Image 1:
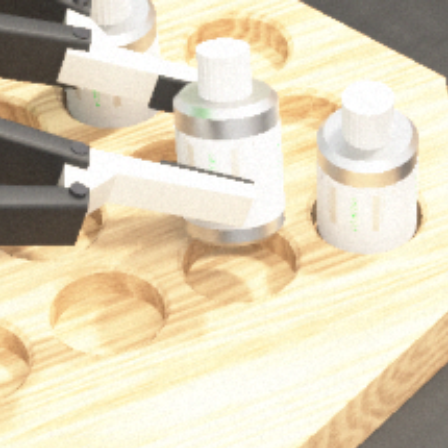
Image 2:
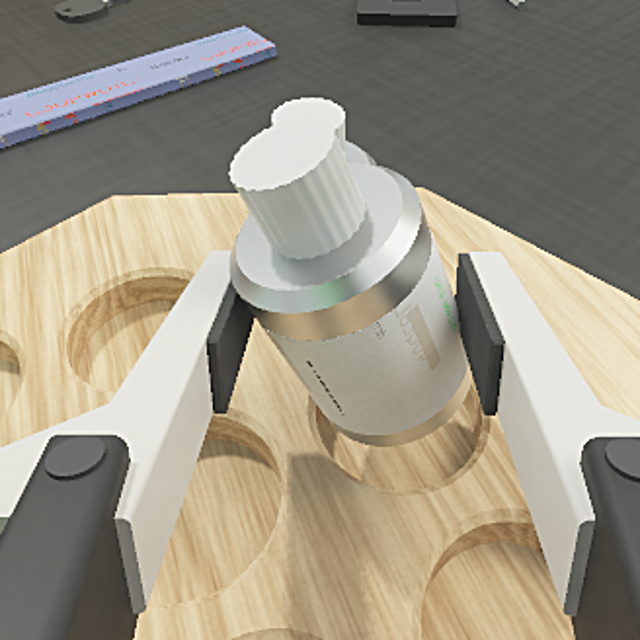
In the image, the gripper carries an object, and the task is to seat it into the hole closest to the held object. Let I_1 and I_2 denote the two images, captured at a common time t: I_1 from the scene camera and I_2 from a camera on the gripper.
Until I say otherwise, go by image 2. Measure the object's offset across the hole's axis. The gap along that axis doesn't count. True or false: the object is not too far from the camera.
True

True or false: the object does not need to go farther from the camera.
False

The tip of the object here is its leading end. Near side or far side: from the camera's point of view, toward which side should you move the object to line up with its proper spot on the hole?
Far side

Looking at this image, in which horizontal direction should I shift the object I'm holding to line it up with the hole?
To the right.

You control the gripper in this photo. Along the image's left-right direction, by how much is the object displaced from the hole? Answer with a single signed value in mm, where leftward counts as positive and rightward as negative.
+0.8 mm

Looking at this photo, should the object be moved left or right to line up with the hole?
It should be moved right.

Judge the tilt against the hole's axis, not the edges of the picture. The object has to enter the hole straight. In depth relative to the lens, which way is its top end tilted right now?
Toward the lens

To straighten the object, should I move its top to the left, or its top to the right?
Top to the right
